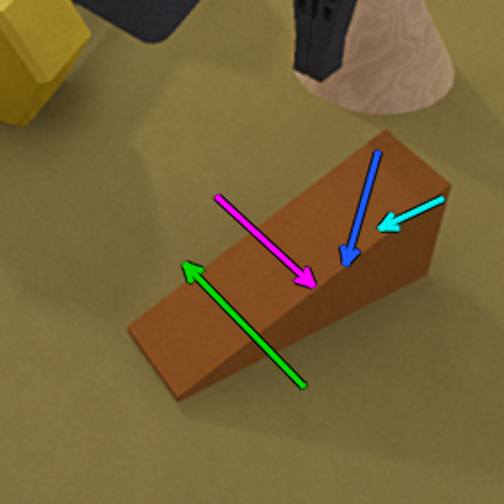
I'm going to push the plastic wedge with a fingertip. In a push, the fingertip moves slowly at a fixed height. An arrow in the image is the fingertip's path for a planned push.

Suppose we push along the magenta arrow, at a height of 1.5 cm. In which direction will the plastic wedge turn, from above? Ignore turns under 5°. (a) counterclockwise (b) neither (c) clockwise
a
